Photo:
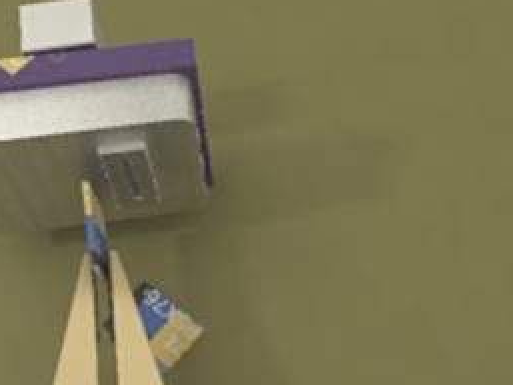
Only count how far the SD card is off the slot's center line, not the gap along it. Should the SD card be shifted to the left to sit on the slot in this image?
No
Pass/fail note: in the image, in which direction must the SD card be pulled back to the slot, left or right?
Right
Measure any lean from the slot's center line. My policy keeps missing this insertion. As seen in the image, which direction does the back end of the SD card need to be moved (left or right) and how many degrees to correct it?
Left, 3 degrees
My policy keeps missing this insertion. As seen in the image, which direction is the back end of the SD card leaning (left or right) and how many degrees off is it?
Right, 3 degrees
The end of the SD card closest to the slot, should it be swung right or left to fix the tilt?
It should be swung right.
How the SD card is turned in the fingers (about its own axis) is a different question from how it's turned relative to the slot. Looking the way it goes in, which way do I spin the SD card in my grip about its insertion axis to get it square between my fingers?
Clockwise
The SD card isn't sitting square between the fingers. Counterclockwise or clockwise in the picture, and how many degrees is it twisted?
Counterclockwise, 13°
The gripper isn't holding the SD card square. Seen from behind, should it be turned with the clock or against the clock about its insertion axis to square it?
It should be turned with the clock.
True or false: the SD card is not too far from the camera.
False
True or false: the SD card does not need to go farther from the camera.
True
